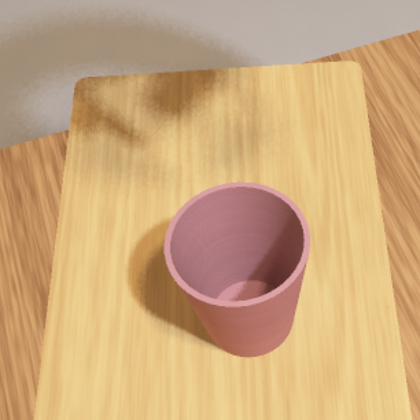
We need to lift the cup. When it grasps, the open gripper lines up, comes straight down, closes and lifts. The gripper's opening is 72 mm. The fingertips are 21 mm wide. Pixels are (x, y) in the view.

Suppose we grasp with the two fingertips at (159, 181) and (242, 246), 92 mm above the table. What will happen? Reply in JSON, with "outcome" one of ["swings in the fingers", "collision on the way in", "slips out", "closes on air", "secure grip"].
{"outcome": "secure grip"}
